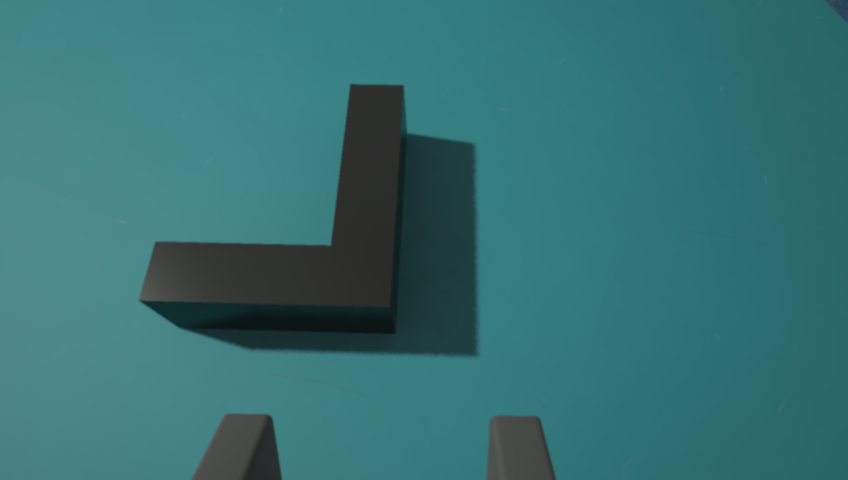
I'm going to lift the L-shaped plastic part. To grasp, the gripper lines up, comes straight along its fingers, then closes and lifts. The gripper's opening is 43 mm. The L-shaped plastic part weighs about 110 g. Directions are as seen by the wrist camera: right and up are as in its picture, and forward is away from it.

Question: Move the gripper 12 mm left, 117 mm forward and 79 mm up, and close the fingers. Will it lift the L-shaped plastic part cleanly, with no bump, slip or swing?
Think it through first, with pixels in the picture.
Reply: Open fingertips: (325, 160) and (426, 160)
Their height above the table: 16 mm
Way in: clear.
The fingers overlap it by 40 mm from their tips.
Width at the pads: 22 mm
Once gripped, the pads press on it head-on.
Weight: about 110 g
Center of mass: (326, 236)
The pads can hold that.
Answer: Yes.

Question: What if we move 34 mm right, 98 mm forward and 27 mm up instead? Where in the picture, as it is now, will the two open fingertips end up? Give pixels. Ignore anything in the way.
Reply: (433, 285) and (543, 285)

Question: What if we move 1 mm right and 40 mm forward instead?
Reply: (322, 397) and (475, 398)

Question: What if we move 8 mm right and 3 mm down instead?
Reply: (317, 469) and (525, 470)
